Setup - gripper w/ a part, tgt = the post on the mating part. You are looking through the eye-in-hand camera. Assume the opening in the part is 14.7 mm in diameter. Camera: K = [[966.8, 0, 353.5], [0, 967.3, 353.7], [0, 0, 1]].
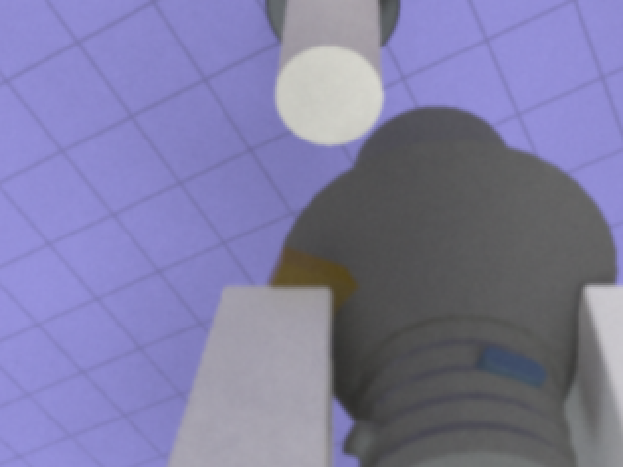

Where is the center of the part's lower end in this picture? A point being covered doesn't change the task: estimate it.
[432, 177]
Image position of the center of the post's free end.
[329, 97]
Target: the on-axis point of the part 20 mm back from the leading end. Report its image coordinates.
[444, 288]
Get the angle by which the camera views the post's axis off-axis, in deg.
27
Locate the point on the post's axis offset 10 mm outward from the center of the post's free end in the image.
[327, 136]
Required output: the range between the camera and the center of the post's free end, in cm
12.7 cm
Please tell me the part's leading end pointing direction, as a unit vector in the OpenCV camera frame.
[0.00, -0.67, 0.74]
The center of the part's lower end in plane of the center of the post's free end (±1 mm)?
no
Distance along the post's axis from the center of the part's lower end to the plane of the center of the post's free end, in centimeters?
2.02 cm
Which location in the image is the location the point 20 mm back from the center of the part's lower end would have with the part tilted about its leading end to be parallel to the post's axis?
[444, 288]
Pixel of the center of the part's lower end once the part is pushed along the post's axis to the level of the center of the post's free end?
[422, 92]
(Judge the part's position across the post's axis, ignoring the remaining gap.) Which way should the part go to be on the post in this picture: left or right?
left
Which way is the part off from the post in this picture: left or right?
right
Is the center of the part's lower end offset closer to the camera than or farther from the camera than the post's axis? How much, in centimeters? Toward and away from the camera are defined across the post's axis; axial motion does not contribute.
0.01 cm closer
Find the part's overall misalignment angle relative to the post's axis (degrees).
0
